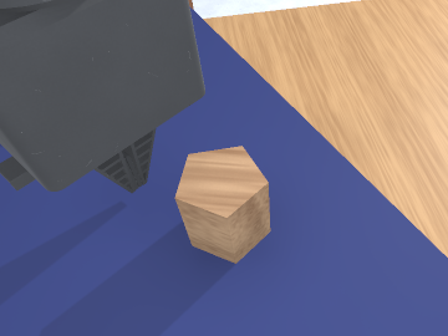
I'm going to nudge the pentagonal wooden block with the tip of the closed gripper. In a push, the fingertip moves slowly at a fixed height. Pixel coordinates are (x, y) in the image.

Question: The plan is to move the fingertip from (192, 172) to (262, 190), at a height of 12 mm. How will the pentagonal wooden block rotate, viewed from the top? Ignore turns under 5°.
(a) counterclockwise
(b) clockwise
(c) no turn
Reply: b
